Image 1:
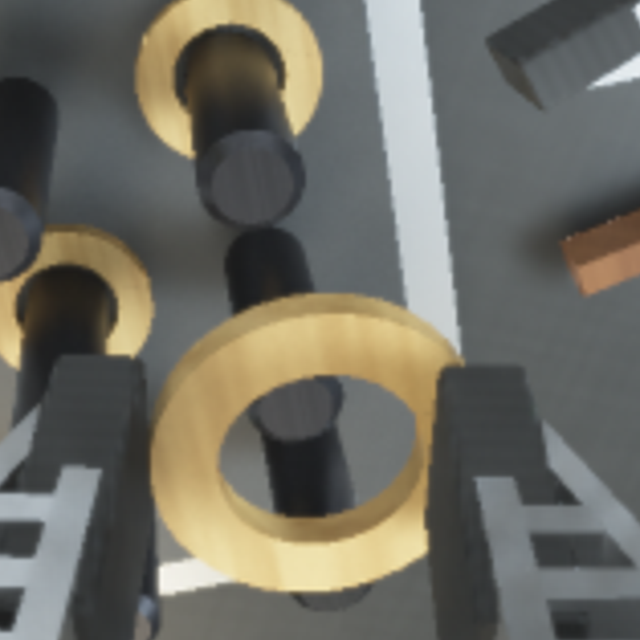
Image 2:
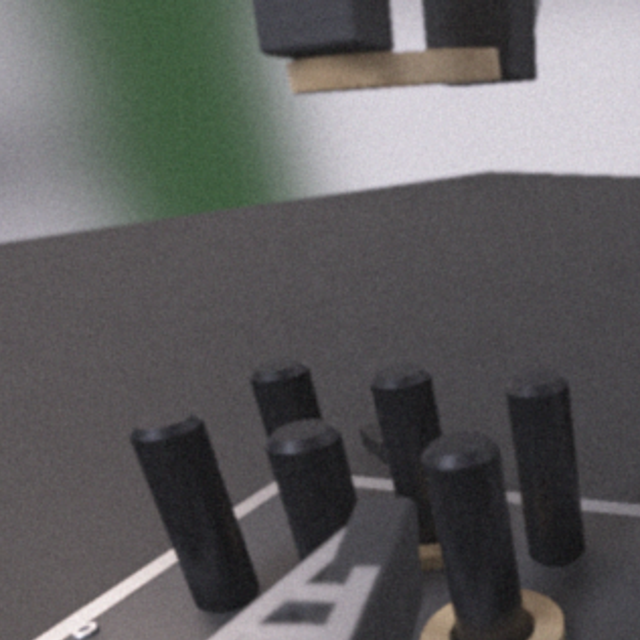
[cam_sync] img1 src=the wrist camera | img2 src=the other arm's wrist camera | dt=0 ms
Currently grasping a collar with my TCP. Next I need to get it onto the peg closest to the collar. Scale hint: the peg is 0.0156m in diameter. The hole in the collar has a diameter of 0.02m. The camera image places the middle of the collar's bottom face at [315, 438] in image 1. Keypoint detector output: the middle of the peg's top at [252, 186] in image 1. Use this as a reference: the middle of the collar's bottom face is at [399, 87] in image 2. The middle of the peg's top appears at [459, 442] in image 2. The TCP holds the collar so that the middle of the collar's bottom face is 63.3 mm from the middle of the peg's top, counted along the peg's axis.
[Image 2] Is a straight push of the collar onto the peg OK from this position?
Yes. It's lined up and straight, so slide it straight on.

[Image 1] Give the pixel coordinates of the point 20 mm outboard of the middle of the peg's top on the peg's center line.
[266, 250]

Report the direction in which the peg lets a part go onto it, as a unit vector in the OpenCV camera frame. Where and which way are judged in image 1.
[-0.18, -0.51, 0.84]

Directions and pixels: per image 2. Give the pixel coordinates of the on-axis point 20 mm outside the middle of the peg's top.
[441, 345]

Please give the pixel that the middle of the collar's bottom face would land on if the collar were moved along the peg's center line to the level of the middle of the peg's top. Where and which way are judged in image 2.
[462, 444]

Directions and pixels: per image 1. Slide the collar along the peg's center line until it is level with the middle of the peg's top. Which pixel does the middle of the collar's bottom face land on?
[256, 177]

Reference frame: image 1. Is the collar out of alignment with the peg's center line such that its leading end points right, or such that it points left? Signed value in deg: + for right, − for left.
0
